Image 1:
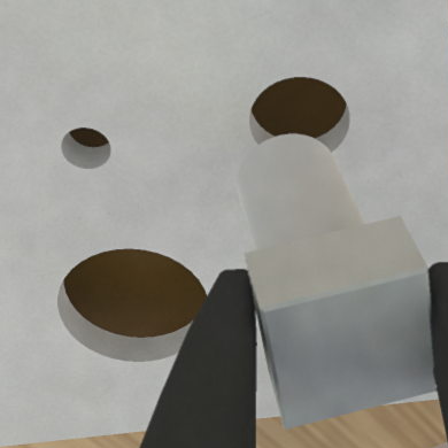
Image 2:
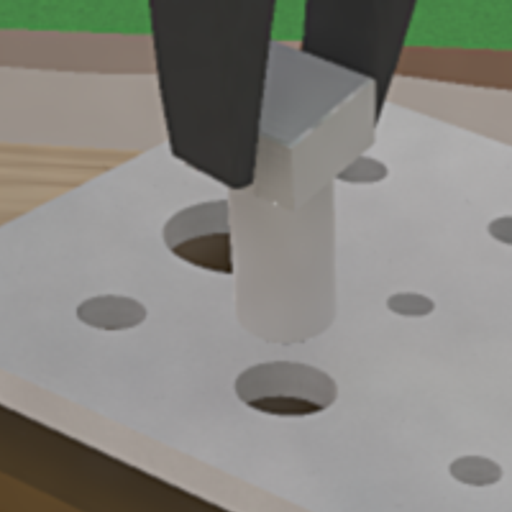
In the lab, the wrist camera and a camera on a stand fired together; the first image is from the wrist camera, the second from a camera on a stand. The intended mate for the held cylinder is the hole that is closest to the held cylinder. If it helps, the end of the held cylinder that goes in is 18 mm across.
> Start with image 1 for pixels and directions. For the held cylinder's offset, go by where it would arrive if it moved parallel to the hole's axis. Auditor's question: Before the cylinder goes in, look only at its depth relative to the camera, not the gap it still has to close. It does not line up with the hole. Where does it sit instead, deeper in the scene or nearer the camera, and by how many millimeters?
Deeper in the scene, 3 mm
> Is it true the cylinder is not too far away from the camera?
No
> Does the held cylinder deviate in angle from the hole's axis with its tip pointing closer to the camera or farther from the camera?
farther
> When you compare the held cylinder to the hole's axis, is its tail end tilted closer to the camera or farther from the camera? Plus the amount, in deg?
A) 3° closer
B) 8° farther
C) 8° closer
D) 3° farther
A
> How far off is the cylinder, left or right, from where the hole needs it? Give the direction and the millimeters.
3 mm left
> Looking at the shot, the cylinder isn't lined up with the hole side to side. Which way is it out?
Left
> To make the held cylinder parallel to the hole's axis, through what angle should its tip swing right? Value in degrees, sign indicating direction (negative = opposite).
10
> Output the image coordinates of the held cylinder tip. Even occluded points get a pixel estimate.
(285, 174)
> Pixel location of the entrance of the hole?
(299, 120)
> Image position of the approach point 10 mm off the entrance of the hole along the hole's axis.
(301, 150)
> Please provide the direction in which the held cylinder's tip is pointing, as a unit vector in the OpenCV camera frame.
[-0.19, -0.50, 0.85]
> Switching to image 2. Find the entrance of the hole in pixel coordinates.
(286, 388)
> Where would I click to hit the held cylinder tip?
(286, 316)
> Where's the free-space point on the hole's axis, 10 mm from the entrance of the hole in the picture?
(289, 340)
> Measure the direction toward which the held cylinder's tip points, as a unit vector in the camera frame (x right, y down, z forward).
[0.00, 0.68, 0.73]
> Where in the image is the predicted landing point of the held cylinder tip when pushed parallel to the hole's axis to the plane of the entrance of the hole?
(283, 374)
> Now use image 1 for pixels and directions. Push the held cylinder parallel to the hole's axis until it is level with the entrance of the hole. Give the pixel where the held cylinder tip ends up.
(284, 137)
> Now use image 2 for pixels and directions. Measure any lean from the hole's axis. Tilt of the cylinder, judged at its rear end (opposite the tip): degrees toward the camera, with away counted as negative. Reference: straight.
10°
